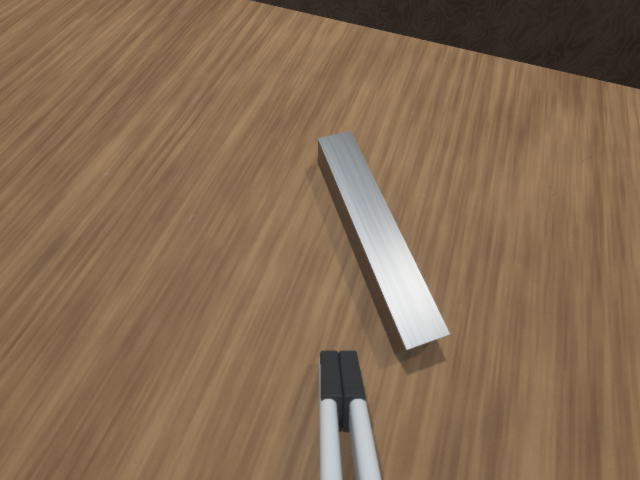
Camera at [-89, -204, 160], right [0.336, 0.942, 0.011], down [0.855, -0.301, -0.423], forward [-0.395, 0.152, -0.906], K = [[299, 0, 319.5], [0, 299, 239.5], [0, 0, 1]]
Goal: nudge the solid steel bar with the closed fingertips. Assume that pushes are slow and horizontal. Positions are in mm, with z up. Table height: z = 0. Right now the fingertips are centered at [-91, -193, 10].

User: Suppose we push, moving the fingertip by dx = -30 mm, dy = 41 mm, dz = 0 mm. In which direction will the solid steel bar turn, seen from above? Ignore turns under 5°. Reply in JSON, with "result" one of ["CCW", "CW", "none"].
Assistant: {"result": "CCW"}

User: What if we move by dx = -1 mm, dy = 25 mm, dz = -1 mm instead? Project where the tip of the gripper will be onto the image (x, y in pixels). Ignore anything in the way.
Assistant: [385, 346]

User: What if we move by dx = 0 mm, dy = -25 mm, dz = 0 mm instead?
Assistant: [286, 386]

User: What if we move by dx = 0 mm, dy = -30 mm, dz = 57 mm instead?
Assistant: [250, 397]
